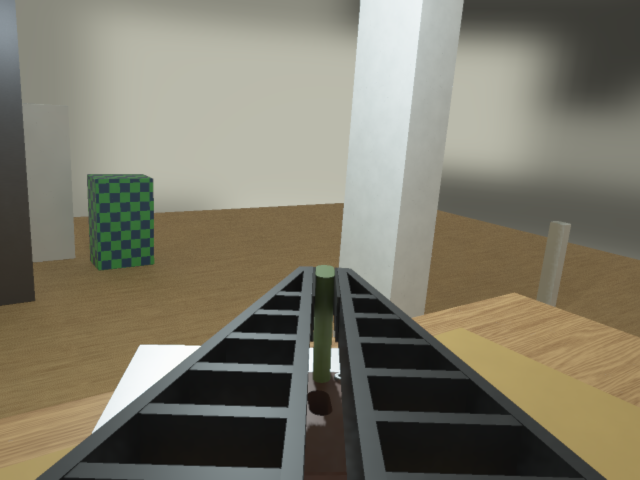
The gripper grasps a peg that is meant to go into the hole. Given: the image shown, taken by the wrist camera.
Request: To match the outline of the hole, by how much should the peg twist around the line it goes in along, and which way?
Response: Anticlockwise, 6°.

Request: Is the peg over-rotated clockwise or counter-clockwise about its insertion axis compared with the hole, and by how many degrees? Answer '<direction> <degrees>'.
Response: clockwise 6

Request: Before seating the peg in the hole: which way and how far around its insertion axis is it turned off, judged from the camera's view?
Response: clockwise 6°

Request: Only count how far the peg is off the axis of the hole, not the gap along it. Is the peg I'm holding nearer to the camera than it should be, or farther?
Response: It's farther than it should be.

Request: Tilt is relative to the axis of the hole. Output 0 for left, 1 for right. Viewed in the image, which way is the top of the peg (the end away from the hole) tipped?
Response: 0

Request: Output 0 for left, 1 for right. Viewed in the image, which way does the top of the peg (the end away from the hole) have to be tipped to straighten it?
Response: 1
